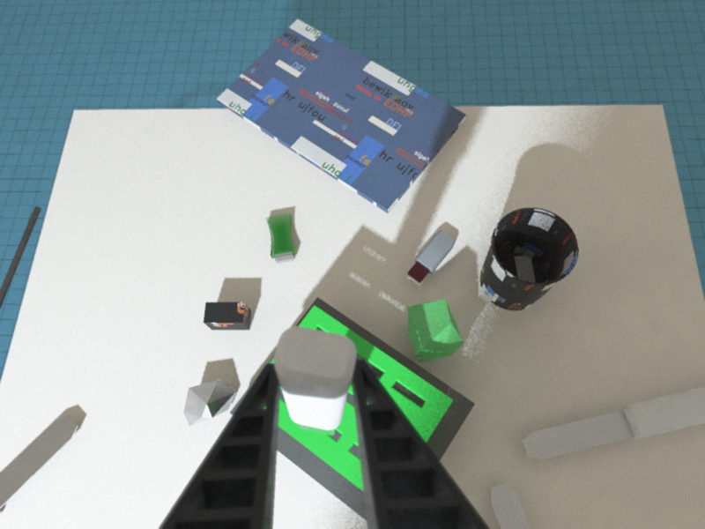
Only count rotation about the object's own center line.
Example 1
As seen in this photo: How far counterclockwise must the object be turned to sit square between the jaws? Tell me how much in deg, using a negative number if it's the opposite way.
+14
